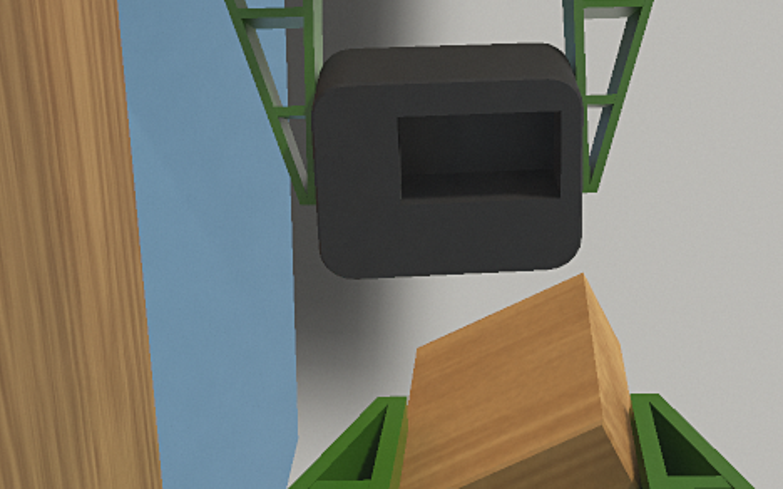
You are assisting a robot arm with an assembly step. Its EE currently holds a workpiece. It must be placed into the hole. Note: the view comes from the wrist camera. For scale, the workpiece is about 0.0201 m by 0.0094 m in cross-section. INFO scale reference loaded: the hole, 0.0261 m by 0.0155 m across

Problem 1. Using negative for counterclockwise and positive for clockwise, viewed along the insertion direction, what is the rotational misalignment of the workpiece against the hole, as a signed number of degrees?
-26°
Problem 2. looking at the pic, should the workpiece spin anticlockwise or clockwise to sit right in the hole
clockwise
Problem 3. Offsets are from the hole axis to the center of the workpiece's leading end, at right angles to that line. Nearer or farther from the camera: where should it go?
farther
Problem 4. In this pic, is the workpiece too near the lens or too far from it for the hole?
Too near
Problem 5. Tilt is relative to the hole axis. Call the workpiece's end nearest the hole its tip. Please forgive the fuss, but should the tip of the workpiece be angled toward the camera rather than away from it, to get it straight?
Yes
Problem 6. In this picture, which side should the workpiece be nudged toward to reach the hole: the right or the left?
It should be nudged toward the left.
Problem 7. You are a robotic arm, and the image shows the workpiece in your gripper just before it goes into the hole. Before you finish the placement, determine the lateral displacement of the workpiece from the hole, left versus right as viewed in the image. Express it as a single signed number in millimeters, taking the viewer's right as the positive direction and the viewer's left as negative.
+2 mm
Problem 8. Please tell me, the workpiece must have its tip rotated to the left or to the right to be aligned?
To the left.
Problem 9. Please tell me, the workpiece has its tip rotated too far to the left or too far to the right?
Too far to the right.
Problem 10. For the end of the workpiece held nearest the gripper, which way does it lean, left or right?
left
